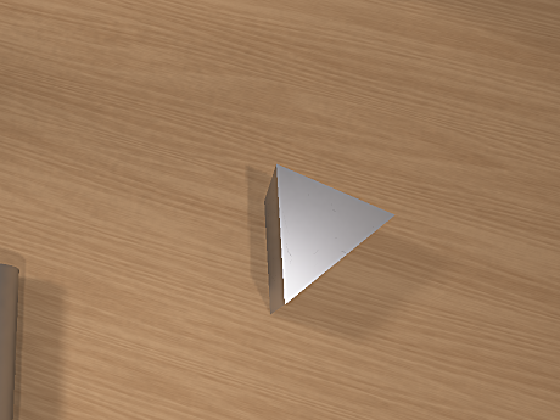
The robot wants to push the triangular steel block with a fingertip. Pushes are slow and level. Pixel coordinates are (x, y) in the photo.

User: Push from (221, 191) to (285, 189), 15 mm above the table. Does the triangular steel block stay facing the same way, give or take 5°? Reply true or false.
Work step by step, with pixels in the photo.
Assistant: In the photo, it goes mostly right.
The center of mass is at (307, 240). Projected to the push's height, it's at (304, 243).
The push's line passes above the center of mass.
Pushing right, above the center of mass, turns it clockwise.
Answer: false
